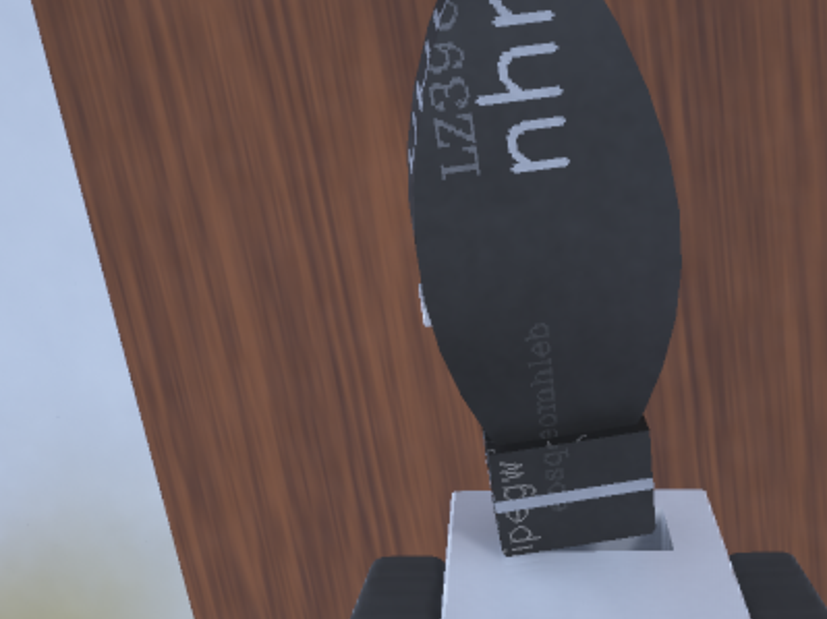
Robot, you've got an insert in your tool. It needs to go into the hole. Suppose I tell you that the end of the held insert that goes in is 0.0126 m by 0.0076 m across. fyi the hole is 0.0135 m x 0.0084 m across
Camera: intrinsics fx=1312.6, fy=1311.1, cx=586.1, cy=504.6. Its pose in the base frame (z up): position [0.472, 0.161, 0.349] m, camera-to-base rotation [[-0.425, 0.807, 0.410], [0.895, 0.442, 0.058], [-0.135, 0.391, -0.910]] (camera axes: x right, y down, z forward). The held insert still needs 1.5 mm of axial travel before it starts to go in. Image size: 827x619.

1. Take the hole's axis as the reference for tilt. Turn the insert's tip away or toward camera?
toward
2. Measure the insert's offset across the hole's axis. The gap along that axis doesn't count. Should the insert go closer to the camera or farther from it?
Farther
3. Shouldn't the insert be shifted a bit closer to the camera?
No
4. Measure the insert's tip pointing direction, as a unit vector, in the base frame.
[0.86, 0.47, -0.21]
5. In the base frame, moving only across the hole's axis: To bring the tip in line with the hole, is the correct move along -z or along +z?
-z
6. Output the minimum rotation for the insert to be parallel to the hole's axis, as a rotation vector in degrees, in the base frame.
[5, -10, -4]
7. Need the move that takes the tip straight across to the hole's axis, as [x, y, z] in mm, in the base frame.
[-0.5, 1.1, -1.7]
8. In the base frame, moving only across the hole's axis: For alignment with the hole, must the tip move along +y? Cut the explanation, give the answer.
yes
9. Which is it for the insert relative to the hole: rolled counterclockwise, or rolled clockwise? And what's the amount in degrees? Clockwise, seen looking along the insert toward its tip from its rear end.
6° counterclockwise
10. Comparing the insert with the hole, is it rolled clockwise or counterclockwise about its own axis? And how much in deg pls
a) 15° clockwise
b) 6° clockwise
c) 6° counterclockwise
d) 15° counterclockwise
c
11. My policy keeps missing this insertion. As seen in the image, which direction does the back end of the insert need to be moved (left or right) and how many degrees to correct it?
Right, 5 degrees
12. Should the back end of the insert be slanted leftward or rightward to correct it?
It should be slanted rightward.
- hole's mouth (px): (589, 529)
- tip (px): (572, 520)
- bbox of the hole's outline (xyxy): [510, 508, 674, 552]
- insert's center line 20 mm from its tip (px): (550, 304)
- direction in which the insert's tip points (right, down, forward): [0.08, 0.82, 0.57]
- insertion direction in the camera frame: [-0.02, 0.91, 0.41]
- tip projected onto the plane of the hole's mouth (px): (572, 536)
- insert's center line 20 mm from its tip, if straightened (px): (575, 286)
